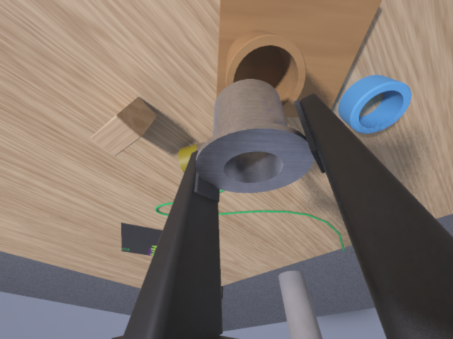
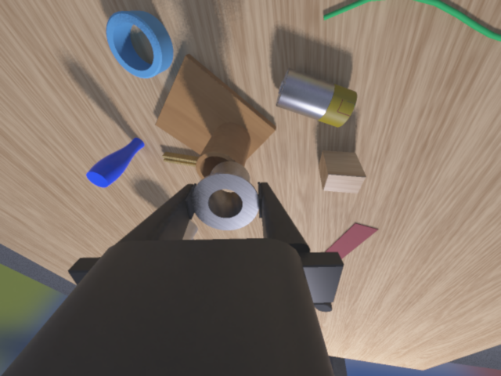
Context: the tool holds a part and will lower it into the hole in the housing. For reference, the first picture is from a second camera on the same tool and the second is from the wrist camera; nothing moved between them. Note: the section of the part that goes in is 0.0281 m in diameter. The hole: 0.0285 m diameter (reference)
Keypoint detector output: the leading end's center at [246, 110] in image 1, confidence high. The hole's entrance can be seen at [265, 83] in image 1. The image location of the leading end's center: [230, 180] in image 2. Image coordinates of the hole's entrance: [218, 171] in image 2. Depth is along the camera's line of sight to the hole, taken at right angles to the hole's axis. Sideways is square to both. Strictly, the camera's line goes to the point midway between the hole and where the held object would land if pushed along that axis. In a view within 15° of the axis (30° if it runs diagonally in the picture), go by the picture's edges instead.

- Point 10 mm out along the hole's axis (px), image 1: [269, 90]
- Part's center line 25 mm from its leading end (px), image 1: [251, 157]
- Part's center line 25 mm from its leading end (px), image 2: [226, 199]
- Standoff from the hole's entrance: 10.2 mm
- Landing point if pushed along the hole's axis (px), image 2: [233, 170]
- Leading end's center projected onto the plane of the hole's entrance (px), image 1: [245, 101]

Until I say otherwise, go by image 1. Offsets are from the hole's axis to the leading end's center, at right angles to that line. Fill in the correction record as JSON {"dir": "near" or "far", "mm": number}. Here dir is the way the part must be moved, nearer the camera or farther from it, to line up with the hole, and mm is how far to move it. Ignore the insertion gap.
{"dir": "near", "mm": 3.8}

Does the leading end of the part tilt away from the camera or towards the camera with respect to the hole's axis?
Towards

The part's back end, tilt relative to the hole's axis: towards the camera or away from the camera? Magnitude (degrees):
Away, 15.6°

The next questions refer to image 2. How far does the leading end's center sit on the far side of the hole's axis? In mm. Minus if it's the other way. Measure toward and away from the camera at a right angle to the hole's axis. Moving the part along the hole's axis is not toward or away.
-6.3

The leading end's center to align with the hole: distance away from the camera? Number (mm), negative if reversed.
6.3

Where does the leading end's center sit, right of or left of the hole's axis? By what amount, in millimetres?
Right, 9.9 mm
